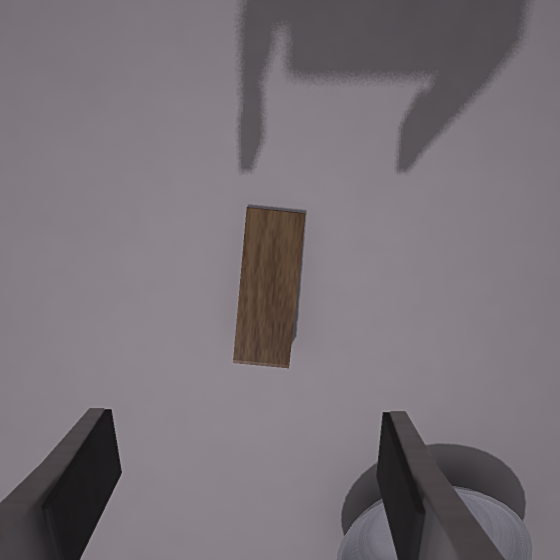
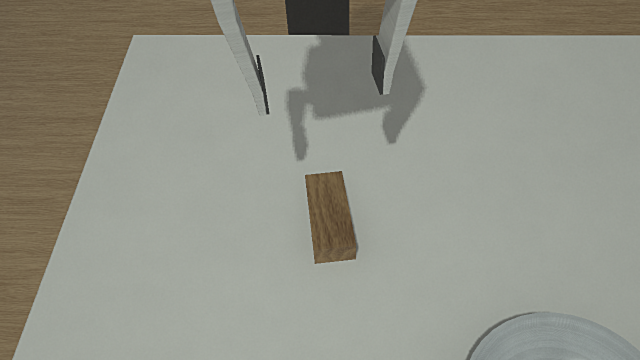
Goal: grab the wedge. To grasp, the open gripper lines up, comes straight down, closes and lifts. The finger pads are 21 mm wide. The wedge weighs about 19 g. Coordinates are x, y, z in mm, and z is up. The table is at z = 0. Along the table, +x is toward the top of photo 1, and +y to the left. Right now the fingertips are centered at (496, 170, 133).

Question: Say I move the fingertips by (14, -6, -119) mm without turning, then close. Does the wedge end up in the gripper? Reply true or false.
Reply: false

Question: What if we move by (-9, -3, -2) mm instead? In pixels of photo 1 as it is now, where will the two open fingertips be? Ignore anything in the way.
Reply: (134, 461) and (383, 464)

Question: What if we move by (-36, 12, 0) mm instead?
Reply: (93, 540) and (328, 544)

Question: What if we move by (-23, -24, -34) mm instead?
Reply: (229, 427) and (422, 429)

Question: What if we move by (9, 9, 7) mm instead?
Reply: (64, 431) and (350, 435)

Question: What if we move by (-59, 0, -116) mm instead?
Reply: (208, 383) and (328, 384)

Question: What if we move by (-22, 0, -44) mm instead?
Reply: (169, 406) and (350, 408)

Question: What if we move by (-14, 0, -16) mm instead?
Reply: (143, 442) and (364, 444)
